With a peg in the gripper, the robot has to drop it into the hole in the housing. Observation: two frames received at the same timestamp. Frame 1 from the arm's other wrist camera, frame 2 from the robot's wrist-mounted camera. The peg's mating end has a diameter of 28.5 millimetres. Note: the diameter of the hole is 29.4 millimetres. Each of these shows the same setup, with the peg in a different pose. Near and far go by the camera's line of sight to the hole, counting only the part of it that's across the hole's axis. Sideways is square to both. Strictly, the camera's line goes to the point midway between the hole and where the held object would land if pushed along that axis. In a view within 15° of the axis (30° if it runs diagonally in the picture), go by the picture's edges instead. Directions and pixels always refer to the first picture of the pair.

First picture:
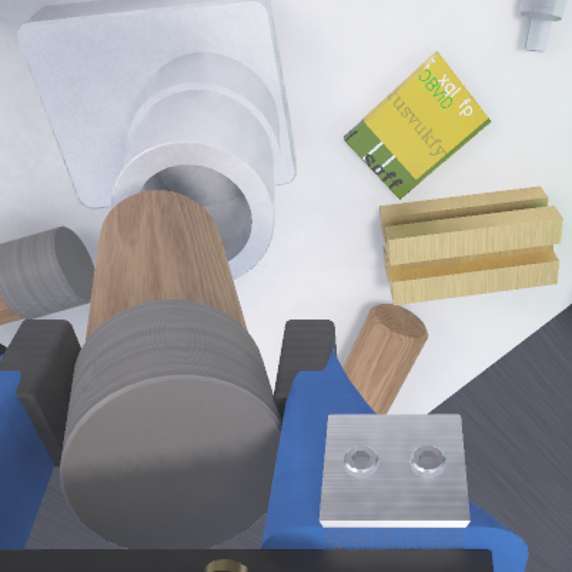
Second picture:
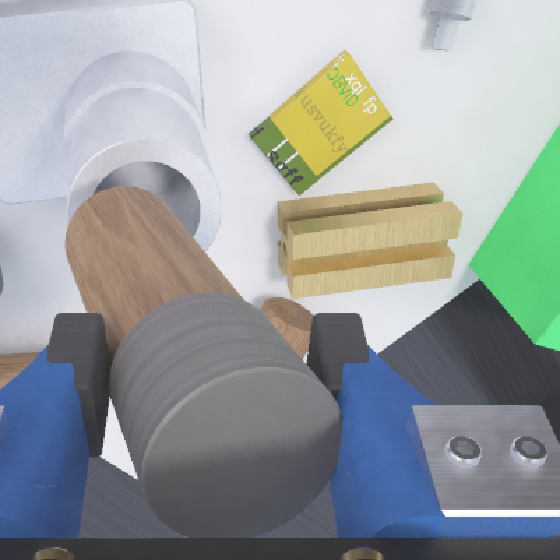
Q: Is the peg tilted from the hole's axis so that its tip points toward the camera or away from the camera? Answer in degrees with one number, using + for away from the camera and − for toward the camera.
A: 10
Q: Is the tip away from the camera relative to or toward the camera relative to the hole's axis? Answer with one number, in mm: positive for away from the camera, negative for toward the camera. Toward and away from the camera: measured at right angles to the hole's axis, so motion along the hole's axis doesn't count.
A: 2.6
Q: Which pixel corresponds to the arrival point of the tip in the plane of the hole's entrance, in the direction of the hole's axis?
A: [167, 221]
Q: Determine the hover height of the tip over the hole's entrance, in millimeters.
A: 12.9 mm

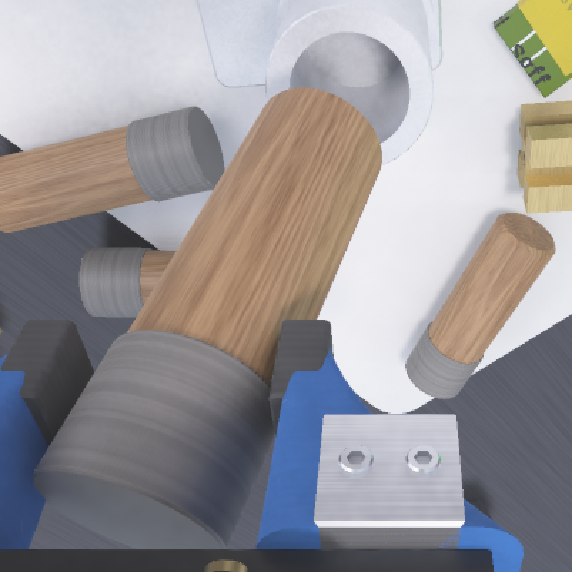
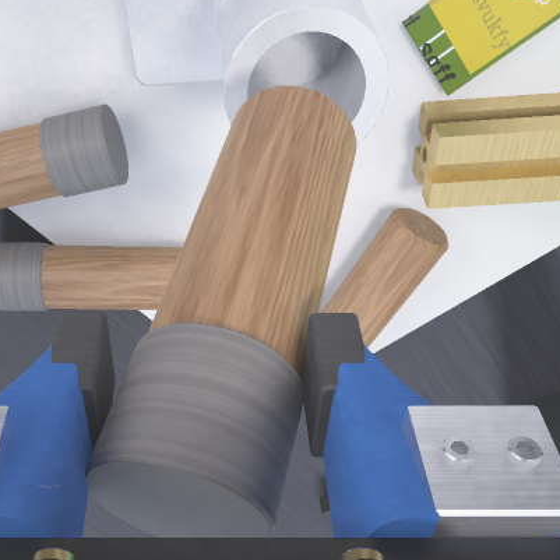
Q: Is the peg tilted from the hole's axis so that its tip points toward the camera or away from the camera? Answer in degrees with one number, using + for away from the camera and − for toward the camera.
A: -14
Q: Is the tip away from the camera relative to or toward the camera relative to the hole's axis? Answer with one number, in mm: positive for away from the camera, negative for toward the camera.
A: 1.2
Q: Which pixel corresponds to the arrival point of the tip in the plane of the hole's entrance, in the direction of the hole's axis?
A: [329, 96]
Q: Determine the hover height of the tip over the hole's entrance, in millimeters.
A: 23.0 mm
